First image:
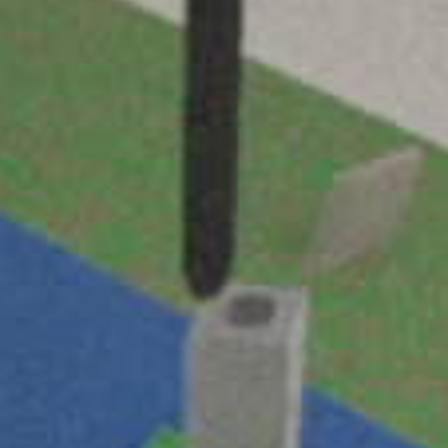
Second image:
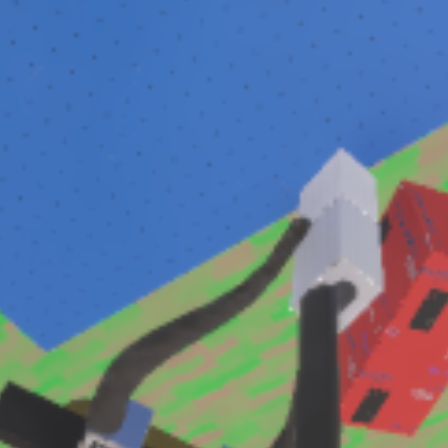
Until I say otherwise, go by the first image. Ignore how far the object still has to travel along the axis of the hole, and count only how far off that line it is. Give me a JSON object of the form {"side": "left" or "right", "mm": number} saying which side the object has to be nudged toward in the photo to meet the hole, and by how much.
{"side": "right", "mm": 5.5}

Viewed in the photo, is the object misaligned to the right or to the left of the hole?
Left

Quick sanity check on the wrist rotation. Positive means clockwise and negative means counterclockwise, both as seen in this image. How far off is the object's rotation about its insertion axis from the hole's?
21°

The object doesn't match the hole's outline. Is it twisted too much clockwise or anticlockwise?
clockwise

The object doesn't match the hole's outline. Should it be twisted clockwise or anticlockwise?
anticlockwise
